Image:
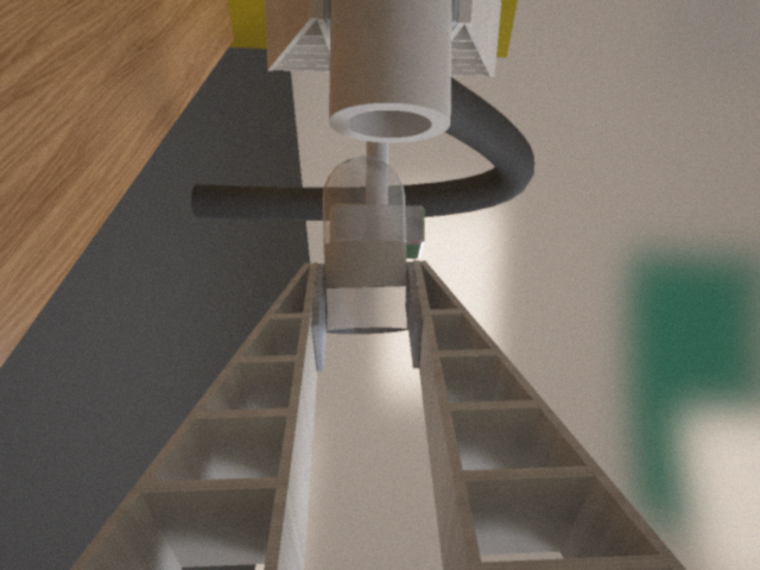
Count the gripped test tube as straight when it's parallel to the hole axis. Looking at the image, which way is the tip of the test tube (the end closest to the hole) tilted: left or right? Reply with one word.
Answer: left
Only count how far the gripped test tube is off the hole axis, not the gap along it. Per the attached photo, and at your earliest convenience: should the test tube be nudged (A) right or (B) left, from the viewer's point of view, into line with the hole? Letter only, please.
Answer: A
